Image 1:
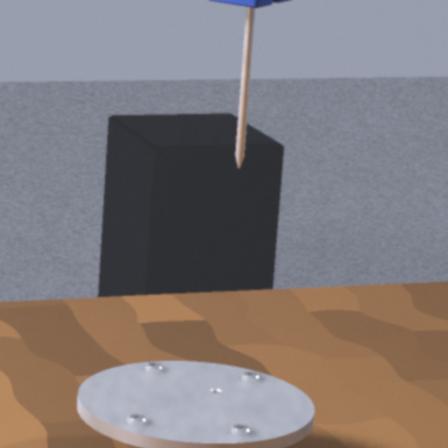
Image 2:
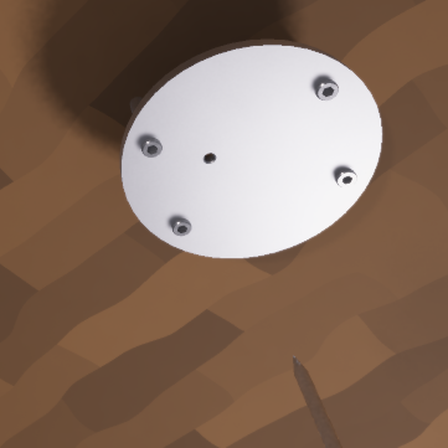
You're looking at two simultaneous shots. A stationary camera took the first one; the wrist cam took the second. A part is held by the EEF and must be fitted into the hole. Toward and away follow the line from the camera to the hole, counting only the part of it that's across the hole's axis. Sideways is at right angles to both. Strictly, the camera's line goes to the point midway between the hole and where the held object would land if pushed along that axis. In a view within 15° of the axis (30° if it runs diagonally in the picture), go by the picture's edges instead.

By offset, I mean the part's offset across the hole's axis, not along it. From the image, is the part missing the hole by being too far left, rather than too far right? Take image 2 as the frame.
Yes
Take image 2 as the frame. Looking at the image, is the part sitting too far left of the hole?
Yes
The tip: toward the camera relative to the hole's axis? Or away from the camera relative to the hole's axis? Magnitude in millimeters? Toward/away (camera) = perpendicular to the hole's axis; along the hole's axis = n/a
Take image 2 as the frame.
2.1 mm toward
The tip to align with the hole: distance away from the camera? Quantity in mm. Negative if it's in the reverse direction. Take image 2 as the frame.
2.1
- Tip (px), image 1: (238, 168)
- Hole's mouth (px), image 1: (215, 390)
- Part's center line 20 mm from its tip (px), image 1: (243, 104)
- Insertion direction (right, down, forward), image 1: [-0.06, 0.97, 0.25]
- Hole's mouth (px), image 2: (209, 158)
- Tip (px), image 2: (293, 356)
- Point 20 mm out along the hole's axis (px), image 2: (228, 200)
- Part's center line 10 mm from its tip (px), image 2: (313, 401)
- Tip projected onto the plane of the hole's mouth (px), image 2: (204, 154)
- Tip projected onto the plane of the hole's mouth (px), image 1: (222, 390)
